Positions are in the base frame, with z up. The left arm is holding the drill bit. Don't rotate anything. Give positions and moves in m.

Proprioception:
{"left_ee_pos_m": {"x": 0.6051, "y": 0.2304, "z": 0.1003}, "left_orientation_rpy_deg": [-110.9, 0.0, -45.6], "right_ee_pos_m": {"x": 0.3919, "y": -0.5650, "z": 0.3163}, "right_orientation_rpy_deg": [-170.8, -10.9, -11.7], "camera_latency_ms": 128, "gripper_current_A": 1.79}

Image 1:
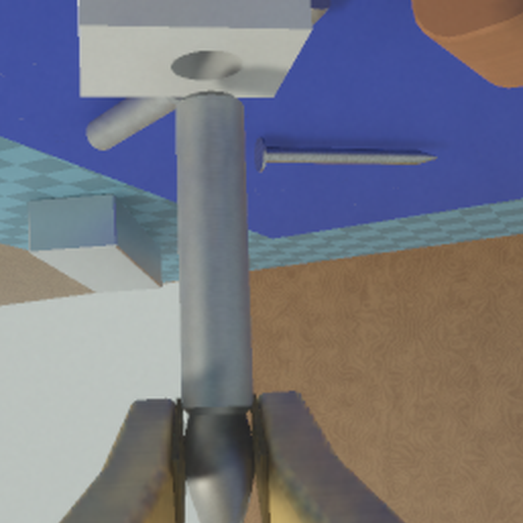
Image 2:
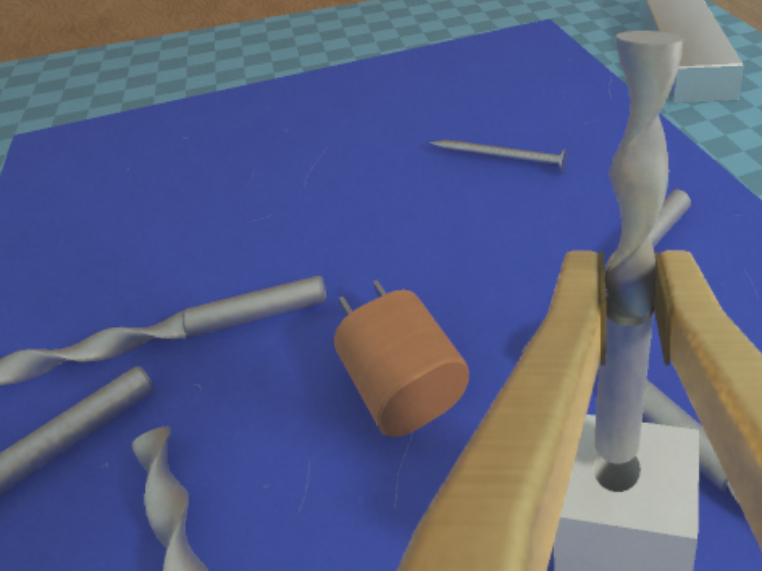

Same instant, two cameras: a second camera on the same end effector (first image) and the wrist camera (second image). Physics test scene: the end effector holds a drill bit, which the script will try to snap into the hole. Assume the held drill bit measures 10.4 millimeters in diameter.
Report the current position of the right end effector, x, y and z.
{"x": 0.3919, "y": -0.5650, "z": 0.3163}

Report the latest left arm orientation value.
[-110.9, 0.0, -45.6]

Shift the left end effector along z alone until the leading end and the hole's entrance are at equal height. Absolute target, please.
{"x": 0.6051, "y": 0.2304, "z": 0.0960}
